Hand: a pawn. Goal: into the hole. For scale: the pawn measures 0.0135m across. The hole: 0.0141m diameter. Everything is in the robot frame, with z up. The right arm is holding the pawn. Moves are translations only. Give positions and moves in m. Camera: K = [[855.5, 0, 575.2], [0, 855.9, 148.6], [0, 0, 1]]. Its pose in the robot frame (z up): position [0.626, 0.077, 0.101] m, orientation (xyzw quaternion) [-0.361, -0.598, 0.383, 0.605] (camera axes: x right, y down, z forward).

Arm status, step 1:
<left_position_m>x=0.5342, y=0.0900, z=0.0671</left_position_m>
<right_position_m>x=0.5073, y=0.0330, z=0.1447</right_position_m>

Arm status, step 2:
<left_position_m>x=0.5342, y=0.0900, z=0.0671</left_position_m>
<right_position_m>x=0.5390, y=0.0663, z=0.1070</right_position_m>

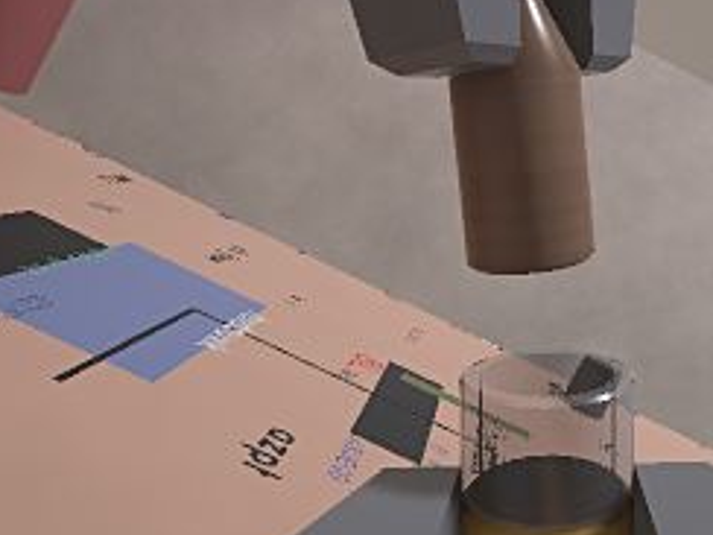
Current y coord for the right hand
0.0663 m

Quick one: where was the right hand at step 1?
x=0.5073, y=0.0330, z=0.1447

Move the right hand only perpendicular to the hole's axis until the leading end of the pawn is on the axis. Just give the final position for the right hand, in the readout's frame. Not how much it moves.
x=0.5400, y=0.0677, z=0.1076
